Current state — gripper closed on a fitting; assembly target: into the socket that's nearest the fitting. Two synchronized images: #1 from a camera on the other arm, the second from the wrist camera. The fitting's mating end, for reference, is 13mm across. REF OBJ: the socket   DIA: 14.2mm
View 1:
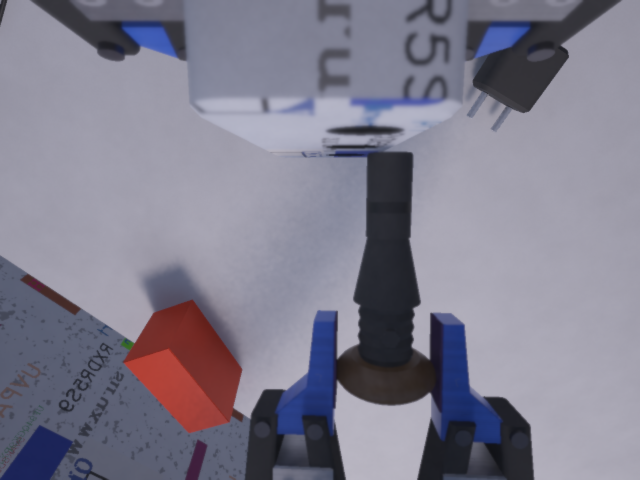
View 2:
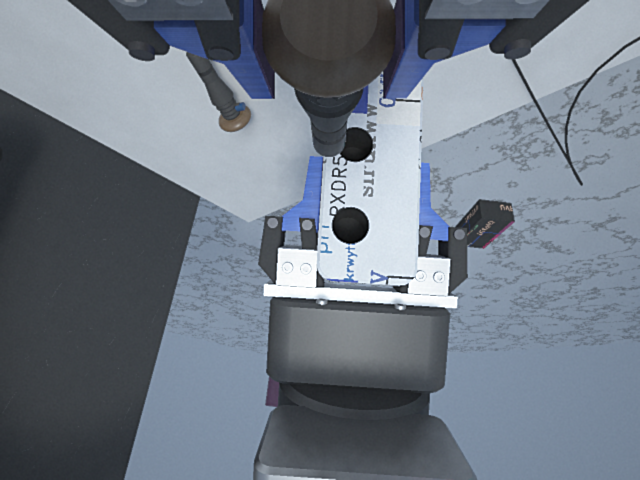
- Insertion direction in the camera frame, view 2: [0.01, 0.13, 0.99]

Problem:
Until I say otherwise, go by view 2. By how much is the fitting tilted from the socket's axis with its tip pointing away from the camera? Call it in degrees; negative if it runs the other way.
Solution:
1
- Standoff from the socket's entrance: 1.8 mm
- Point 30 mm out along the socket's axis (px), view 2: [361, 108]
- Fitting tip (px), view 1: [390, 153]
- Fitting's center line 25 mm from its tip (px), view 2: [328, 113]
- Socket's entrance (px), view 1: [352, 146]
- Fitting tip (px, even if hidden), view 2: [328, 142]
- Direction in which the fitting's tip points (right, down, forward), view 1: [0.00, -0.99, -0.15]
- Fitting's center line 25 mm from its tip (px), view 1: [387, 241]
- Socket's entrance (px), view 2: [355, 144]
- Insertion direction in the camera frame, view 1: [0.00, -0.99, -0.17]
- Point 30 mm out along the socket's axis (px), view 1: [351, 251]
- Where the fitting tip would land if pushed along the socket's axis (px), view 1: [390, 146]
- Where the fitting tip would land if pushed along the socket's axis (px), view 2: [328, 143]

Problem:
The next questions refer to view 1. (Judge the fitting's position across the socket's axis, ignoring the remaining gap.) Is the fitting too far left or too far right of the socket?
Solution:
right

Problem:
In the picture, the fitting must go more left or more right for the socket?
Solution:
More left
